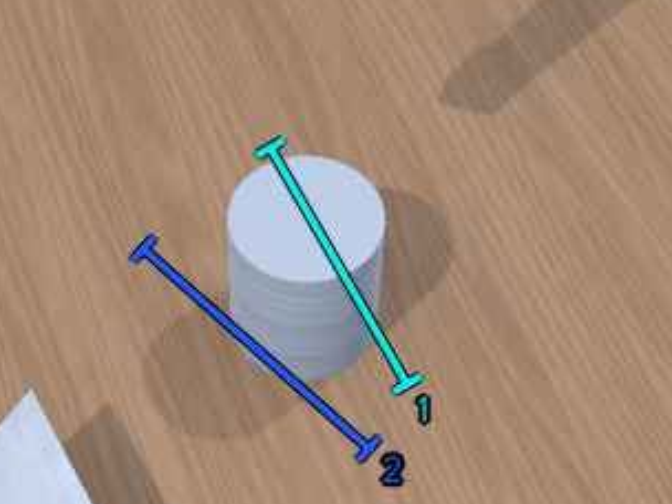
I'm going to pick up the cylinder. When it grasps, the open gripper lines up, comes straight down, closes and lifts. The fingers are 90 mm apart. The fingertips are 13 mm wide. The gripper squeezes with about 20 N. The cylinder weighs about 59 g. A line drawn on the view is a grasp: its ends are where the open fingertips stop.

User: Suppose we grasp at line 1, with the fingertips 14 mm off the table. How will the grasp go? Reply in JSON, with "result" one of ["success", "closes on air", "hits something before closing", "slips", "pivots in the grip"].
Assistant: {"result": "success"}
